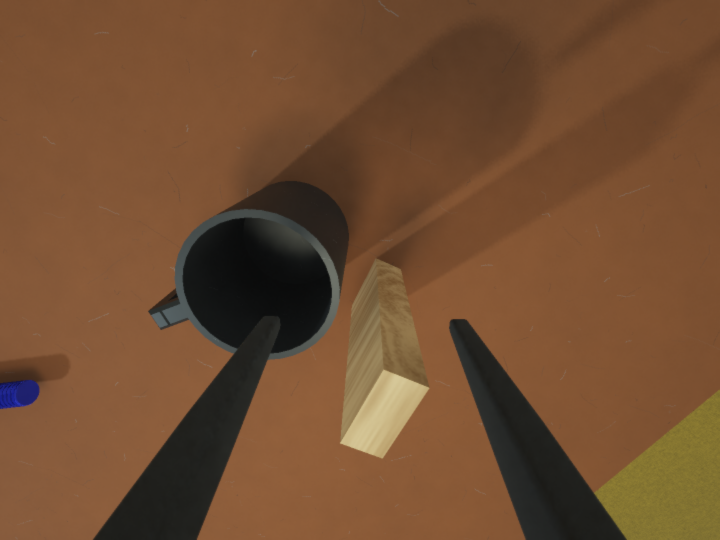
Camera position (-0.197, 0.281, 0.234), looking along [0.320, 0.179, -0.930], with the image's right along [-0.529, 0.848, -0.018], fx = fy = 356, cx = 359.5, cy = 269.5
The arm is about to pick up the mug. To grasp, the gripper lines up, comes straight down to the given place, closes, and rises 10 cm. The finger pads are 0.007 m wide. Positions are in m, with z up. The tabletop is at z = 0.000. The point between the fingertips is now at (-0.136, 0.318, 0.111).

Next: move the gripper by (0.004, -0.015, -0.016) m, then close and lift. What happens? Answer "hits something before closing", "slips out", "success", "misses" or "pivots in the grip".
misses

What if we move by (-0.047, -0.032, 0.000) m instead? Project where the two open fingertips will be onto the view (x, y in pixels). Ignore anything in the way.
(261, 175) and (459, 177)

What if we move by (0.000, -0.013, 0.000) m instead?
(250, 306) and (422, 309)

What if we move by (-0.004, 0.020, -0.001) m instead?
(328, 337) and (494, 340)

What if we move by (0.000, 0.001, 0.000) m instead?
(282, 323) and (451, 326)
